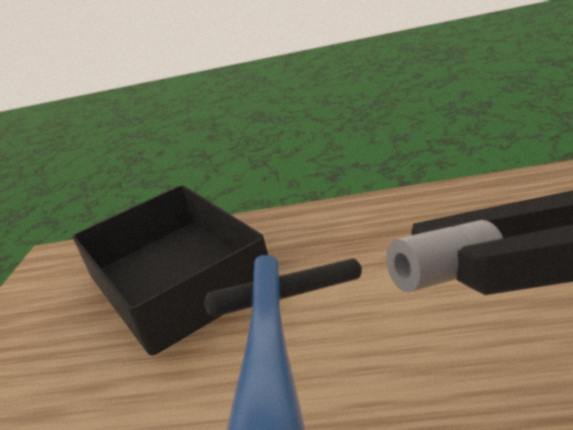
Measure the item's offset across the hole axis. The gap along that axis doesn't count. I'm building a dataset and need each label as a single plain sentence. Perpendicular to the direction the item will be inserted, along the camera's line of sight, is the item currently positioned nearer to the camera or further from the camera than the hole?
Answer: It is positioned further from the camera.
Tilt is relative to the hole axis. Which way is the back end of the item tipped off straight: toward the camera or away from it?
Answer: The back end is tipped toward the camera.
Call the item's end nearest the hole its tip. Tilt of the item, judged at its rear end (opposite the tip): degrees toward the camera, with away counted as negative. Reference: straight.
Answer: 5°
